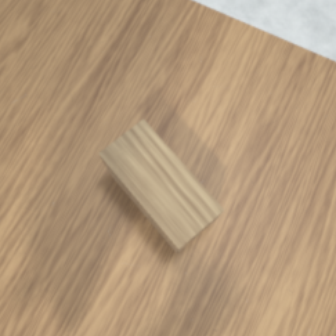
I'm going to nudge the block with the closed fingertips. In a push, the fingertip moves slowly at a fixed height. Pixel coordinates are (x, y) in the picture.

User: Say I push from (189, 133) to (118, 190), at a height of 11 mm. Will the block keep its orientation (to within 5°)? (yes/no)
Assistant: no
